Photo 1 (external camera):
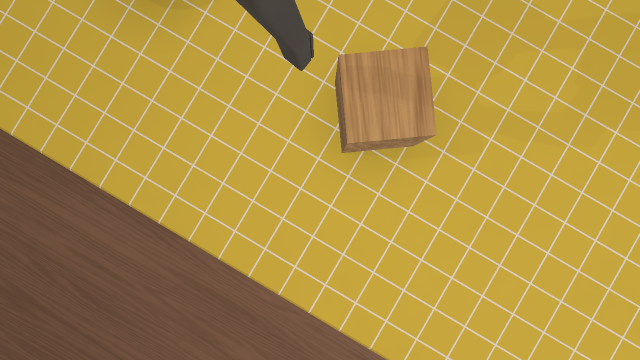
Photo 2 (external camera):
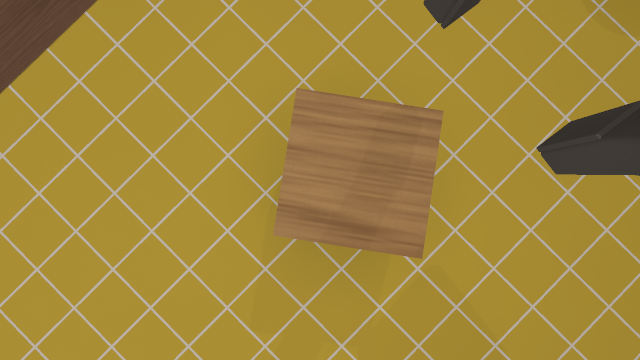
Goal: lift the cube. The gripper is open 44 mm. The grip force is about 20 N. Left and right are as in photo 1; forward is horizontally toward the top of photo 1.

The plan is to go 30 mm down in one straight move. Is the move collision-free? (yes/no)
yes
